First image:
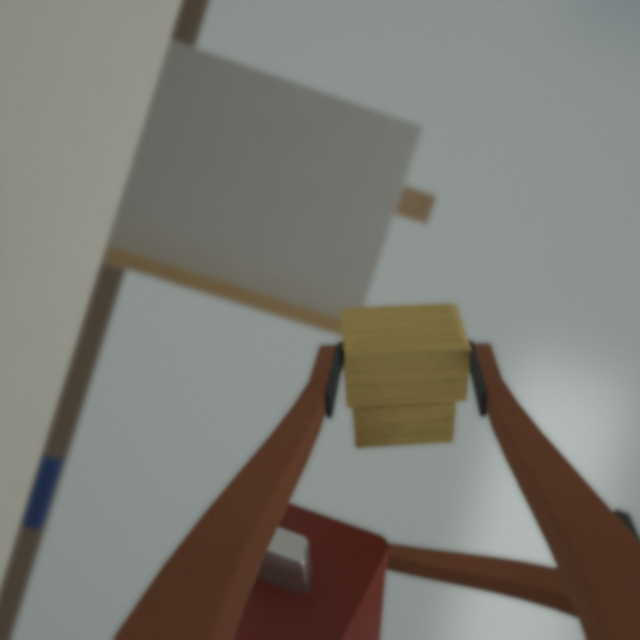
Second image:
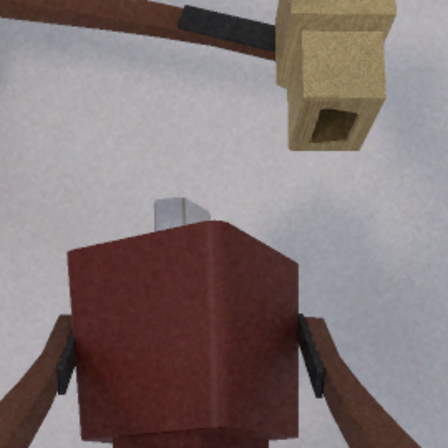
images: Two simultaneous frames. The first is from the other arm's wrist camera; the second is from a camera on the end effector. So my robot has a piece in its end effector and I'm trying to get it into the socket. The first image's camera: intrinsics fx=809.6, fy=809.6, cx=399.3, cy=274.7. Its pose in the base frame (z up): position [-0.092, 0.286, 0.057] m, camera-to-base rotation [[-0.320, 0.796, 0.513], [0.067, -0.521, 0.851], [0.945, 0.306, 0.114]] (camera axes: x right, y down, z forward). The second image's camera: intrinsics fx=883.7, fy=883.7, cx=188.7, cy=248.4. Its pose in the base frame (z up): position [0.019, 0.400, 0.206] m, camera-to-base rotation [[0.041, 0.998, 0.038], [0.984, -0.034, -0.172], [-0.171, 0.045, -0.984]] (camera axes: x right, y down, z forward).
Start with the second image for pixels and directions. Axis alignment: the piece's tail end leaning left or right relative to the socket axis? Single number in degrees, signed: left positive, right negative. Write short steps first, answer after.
Tip at x=184, y=207
30 mm back along its center line: x=192, y=394
If it were straight, that would be at x=182, y=395
The difference has a component of 10.4 px right
At about 6.59 px/mm, that's 10.4 / 6.59 = 1.6 mm
Its tail end leans asin(1.6 / 30) = 3° that way, so its tip points left
Answer: -3

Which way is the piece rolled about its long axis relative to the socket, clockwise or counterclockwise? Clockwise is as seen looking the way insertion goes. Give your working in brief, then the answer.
Across its tip, its midline runs from x=172, y=210 to x=197, y=204
Matched to the socket, that would run from x=170, y=208 to x=199, y=206
So it's rolled about 29° counterclockwise
Answer: counterclockwise

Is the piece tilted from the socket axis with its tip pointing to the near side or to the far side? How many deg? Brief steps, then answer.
Tip at x=184, y=207
30 mm back along its center line: x=192, y=394
If it were straight, that would be at x=182, y=395
The difference has a component of 0.8 px to the near side
At about 0.82 px/mm, that's 0.8 / 0.82 = 1.0 mm
Its tail end leans asin(1.0 / 30) = 2° that way, so its tip points to the far side
Answer: far side, 2°

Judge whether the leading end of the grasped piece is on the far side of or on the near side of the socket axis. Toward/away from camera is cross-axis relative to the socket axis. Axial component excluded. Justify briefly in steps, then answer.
The second image: tip at x=184, y=207, socket at x=333, y=128
The first image: tip at x=276, y=539, socket at x=401, y=427
Let g be the gap along the axis, d the offset away from the second image's camera, and s the offset to the right in the second image
s ≈ -22.1 mm
In the second image it looks 11.4 mm out along the axis: 0.92 g + 0.38 d + 0.04 s = 11.4
In the first image it looks -20.0 mm across the axis (right is positive): -1.0 d - 0.06 s = -20.0
Solving: g = 4.5 mm, d = 21.3 mm
Answer: far side

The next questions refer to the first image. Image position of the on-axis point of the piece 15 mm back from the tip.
x=284, y=594

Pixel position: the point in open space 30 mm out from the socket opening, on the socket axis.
x=398, y=537

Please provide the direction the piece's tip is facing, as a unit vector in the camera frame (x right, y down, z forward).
[-0.01, -0.82, -0.57]

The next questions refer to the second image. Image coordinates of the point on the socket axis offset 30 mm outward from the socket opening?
x=341, y=345

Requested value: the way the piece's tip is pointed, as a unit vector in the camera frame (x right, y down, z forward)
[-0.04, -0.96, 0.29]

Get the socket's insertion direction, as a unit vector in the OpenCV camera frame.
[0.01, -0.97, 0.26]

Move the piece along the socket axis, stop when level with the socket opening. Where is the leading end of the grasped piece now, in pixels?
x=185, y=181

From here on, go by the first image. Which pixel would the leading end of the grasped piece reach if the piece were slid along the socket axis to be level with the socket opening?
x=275, y=521
